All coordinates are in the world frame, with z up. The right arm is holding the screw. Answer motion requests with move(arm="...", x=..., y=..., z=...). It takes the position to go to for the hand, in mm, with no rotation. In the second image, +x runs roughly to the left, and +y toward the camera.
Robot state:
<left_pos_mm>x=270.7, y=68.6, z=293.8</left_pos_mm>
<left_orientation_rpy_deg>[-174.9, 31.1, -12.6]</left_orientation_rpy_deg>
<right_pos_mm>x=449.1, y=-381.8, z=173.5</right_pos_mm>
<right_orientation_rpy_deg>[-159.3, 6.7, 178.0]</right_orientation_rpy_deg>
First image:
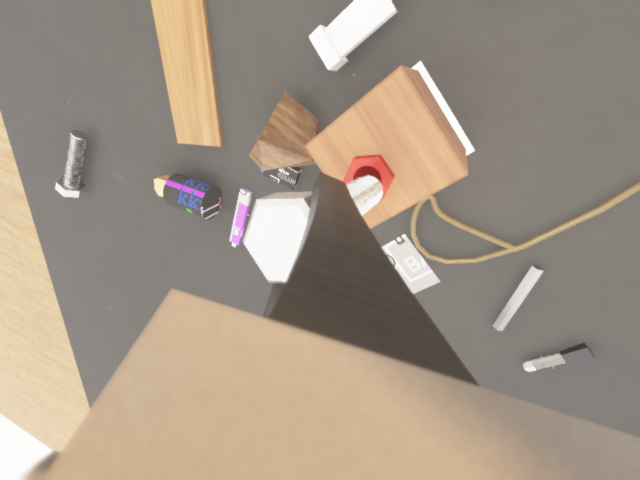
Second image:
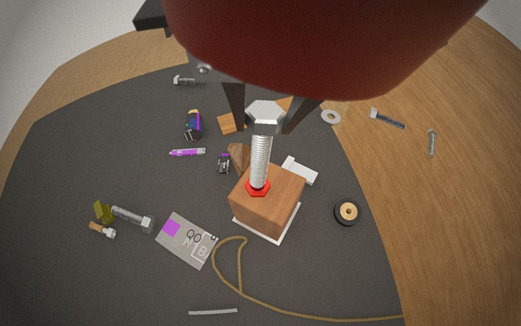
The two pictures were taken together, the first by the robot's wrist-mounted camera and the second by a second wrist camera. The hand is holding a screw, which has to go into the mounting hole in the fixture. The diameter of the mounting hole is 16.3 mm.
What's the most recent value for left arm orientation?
[-174.9, 31.1, -12.6]
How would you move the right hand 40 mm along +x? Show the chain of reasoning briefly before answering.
Now at x=449.1, y=-381.8, z=173.5
Move by x=40.0, y=0.0, z=0.0
x: 449.1 + 40.0 = 489.1
y: -381.8 + 0.0 = -381.8
z: 173.5 + 0.0 = 173.5
So: move(arm="right", x=489.1, y=-381.8, z=173.5)
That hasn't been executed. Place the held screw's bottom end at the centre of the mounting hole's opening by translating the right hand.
move(arm="right", x=449.3, y=-386.3, z=159.3)
